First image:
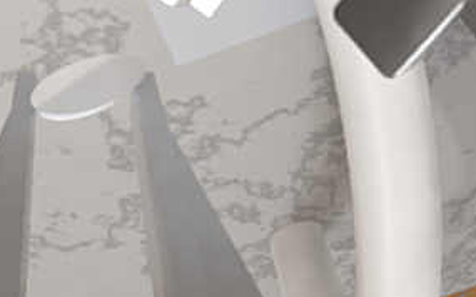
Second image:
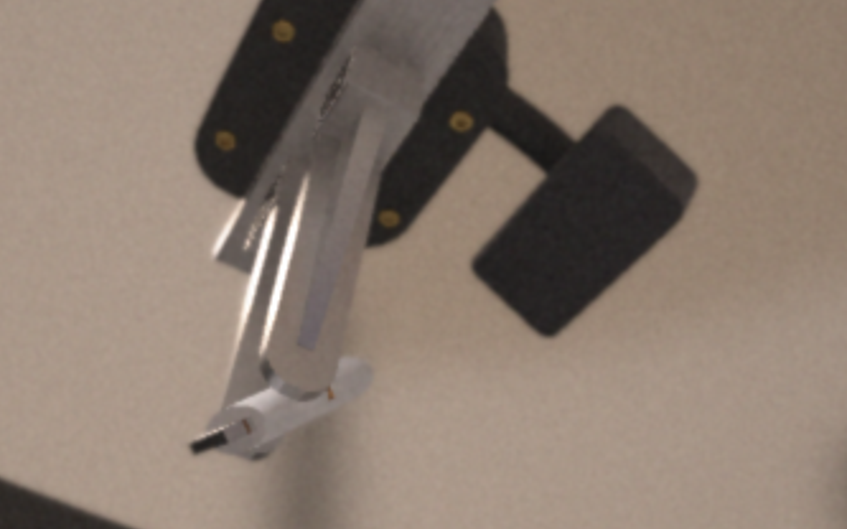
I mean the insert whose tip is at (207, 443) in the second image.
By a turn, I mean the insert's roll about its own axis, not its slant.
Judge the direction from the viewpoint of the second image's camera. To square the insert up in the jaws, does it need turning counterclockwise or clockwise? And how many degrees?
19° counterclockwise
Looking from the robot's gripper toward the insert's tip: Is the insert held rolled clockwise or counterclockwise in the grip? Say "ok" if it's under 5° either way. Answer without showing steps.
counterclockwise
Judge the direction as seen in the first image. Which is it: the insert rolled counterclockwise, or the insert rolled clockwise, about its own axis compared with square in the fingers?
counterclockwise
